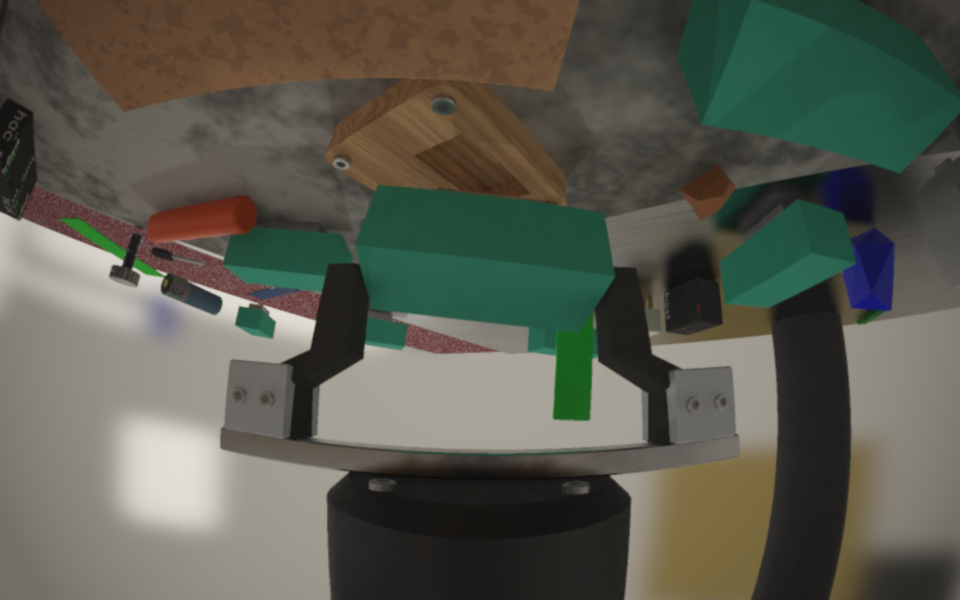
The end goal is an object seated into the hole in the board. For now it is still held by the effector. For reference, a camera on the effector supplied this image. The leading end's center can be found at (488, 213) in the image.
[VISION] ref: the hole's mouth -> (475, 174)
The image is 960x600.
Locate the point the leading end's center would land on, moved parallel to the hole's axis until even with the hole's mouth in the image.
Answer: (491, 181)

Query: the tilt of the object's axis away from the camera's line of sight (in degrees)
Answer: 44.4°

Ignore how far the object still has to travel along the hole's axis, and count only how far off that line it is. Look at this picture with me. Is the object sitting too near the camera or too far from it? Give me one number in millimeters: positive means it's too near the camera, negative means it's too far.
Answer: -2.9 mm

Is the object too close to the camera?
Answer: No.

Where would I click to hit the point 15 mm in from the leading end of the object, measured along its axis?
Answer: (484, 253)

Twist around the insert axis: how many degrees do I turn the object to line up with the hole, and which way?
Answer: 50.5°, clockwise

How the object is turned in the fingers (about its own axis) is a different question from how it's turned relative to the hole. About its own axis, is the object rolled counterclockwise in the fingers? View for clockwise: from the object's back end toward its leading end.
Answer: no

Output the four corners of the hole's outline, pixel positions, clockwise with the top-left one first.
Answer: (413, 155), (466, 131), (531, 193), (481, 207)

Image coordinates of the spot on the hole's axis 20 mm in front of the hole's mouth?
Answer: (469, 234)

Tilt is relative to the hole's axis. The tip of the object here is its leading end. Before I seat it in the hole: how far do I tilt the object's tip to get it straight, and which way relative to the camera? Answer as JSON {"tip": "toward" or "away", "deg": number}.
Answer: {"tip": "toward", "deg": 16.0}

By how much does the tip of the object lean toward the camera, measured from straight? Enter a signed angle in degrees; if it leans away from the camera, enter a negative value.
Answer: -16.0°

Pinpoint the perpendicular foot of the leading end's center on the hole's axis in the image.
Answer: (472, 206)
